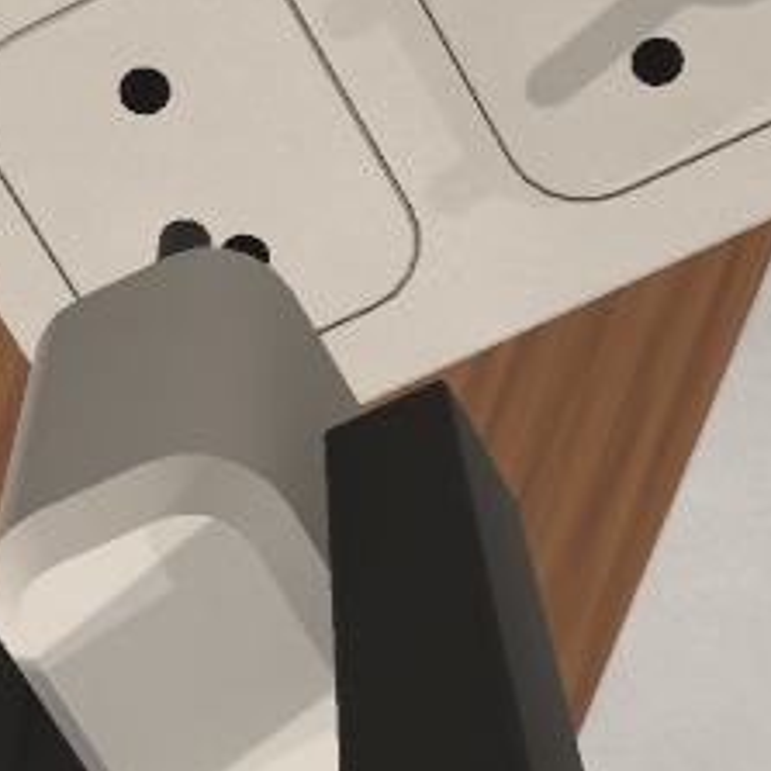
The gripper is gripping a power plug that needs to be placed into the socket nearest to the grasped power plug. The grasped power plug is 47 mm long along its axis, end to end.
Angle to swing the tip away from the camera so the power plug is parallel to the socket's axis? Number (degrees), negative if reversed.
0
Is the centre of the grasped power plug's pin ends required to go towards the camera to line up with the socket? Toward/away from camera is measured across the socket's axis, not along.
yes
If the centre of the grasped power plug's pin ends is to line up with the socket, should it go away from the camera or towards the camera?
towards
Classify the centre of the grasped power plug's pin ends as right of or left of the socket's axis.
right
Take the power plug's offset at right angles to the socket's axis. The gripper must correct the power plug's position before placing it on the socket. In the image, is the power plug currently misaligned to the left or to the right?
To the right
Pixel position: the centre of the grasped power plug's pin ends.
(241, 332)
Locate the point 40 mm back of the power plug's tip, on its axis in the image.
(222, 646)
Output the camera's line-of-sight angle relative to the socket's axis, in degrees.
27°
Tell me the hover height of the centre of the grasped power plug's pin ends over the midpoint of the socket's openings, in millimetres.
22 mm
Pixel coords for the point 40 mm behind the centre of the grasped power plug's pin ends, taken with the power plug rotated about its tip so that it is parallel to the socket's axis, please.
(234, 648)
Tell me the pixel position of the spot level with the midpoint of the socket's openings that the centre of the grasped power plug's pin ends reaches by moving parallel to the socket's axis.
(243, 208)
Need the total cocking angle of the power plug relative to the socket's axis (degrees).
1°
